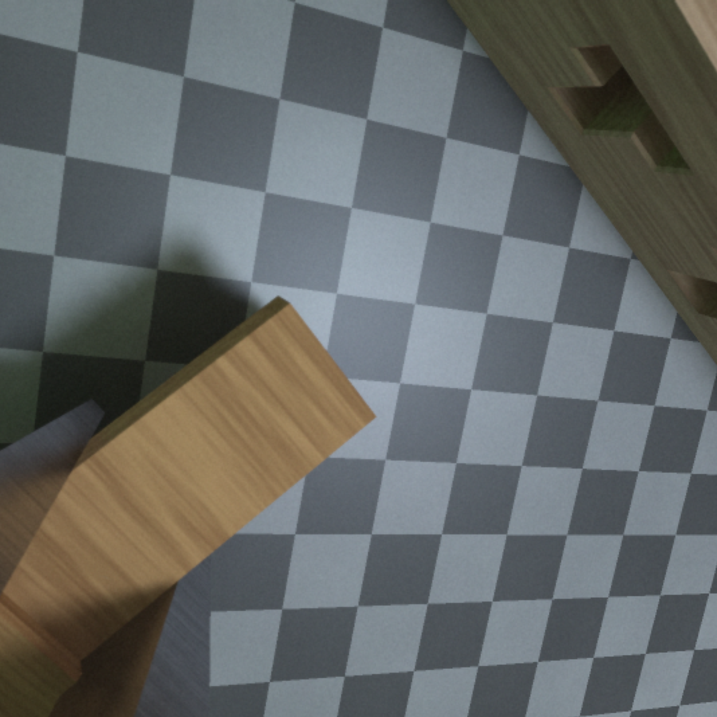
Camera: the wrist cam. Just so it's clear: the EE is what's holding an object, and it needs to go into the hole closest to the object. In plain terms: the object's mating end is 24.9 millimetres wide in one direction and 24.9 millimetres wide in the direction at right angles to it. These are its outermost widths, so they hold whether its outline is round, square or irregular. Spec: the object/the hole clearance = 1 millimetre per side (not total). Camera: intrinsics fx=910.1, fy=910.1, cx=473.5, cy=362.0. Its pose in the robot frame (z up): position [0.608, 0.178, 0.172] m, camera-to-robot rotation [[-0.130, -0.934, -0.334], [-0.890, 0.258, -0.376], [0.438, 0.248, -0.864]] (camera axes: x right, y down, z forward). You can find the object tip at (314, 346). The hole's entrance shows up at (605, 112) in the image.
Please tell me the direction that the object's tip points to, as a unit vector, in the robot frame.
[0.42, -0.91, -0.01]

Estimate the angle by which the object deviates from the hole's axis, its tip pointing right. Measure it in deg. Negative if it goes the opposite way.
8

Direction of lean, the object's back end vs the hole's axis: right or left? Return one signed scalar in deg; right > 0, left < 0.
-8

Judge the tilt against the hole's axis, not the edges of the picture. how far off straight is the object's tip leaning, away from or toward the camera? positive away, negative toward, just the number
+4°

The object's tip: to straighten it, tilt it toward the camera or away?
Toward, by 4°.

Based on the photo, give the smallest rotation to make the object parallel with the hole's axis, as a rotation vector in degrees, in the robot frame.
[0, 0, 9]

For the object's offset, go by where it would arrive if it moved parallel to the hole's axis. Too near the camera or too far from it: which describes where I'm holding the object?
Too far from it.

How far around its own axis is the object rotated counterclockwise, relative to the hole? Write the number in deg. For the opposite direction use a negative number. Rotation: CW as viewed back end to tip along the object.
2
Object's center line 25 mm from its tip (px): (199, 438)
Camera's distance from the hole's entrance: 17.1 cm
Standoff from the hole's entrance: 66.1 mm
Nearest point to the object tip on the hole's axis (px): (353, 381)
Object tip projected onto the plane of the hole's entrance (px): (561, 87)
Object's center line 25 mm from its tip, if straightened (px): (214, 452)
